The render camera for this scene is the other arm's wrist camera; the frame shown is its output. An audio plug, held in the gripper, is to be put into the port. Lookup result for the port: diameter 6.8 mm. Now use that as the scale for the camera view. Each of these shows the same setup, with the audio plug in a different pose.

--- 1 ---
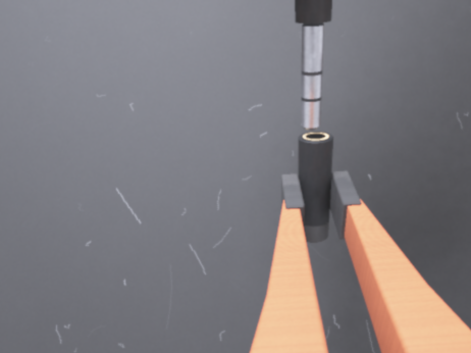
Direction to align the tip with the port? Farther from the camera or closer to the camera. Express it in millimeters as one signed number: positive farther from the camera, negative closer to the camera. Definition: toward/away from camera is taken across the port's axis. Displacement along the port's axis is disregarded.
-0.1
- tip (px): (310, 127)
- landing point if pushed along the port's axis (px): (310, 136)
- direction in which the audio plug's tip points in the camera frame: [0.04, 0.80, 0.60]

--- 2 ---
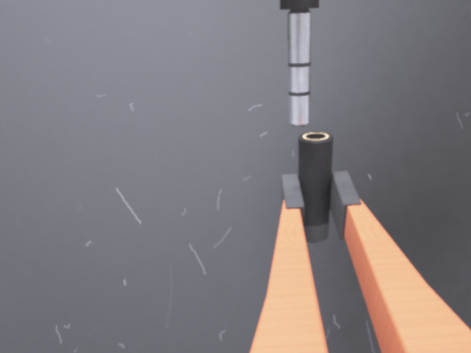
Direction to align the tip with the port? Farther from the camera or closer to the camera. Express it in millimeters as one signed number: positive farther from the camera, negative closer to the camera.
8.0
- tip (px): (299, 125)
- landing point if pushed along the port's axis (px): (299, 144)
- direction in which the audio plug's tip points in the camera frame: [0.04, 0.84, 0.55]

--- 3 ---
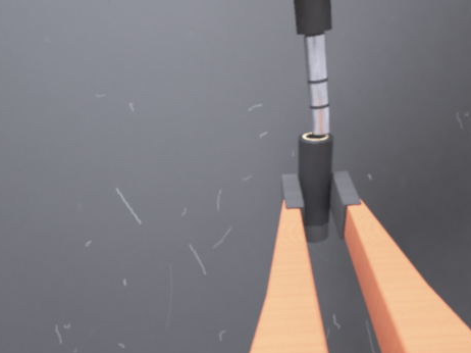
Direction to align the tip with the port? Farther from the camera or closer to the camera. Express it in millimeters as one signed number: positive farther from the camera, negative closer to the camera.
-1.1
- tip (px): (321, 134)
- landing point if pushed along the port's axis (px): (321, 135)
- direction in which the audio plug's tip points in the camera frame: [0.14, 0.81, 0.56]

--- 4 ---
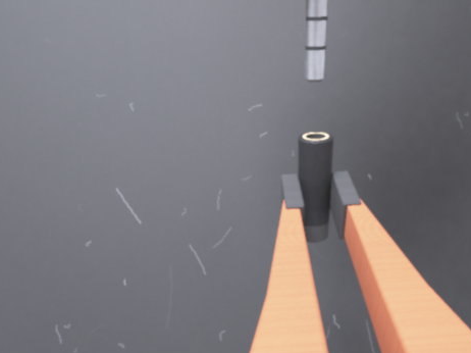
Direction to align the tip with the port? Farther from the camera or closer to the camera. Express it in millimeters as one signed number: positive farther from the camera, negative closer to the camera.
-4.4
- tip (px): (314, 80)
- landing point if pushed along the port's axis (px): (313, 132)
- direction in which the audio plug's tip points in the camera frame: [0.03, 0.82, 0.56]

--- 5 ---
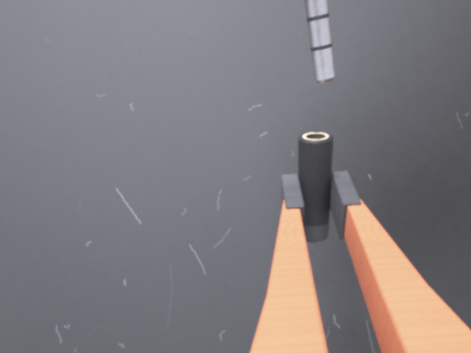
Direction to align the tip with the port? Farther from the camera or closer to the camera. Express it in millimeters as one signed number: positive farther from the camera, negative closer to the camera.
-0.8
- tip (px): (325, 81)
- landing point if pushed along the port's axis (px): (323, 135)
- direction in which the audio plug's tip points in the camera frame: [0.20, 0.84, 0.51]

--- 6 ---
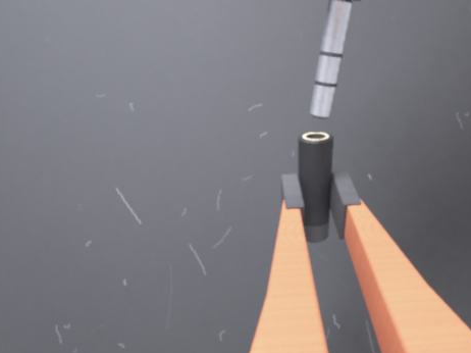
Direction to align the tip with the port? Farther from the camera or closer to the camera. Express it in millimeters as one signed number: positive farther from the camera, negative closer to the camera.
9.0
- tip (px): (319, 117)
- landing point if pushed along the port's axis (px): (318, 145)
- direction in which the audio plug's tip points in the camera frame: [-0.12, 0.85, 0.51]

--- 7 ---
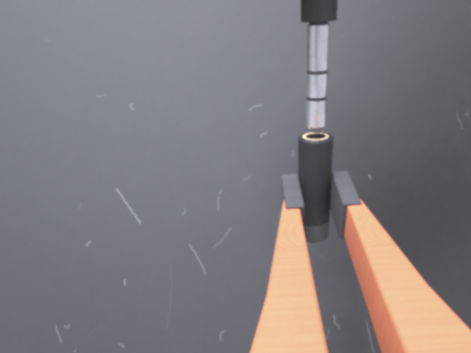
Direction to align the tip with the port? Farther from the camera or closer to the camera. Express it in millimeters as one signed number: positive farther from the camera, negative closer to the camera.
0.0
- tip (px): (315, 128)
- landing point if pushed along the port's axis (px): (315, 136)
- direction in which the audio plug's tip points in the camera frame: [0.04, 0.84, 0.55]
